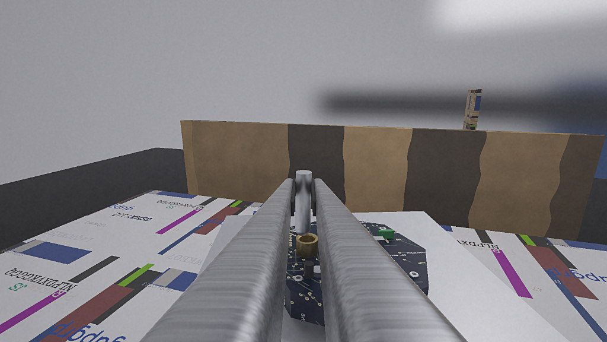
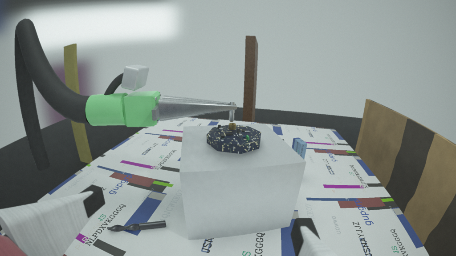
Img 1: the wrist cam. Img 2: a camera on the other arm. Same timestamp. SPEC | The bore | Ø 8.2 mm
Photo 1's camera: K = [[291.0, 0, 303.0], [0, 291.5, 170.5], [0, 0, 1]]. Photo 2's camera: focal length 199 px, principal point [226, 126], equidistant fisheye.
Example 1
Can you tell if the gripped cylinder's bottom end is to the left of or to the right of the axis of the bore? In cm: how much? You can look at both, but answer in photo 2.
Left, 0.16 cm

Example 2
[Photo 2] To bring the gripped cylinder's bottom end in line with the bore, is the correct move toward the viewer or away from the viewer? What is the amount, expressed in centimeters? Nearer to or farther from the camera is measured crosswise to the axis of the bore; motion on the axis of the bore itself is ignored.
Toward, 0.21 cm
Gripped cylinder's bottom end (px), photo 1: [302, 235]
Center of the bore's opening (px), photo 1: [307, 238]
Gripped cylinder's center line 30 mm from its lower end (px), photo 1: [303, 180]
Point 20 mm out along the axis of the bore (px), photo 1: [307, 203]
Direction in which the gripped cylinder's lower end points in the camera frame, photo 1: [-0.02, 0.96, 0.26]
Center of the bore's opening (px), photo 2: [232, 123]
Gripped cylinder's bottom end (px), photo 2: [231, 122]
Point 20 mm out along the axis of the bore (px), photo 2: [232, 112]
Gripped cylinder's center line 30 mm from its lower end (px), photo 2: [232, 104]
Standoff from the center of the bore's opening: 0.23 cm
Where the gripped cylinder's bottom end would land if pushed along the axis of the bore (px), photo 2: [231, 123]
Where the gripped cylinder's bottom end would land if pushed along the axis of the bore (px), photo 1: [302, 239]

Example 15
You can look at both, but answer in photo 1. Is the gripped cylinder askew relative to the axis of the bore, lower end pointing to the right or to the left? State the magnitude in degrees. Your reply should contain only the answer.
Left, 1°

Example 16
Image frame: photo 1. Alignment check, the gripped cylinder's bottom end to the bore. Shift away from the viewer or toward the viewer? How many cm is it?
Away, 0.12 cm
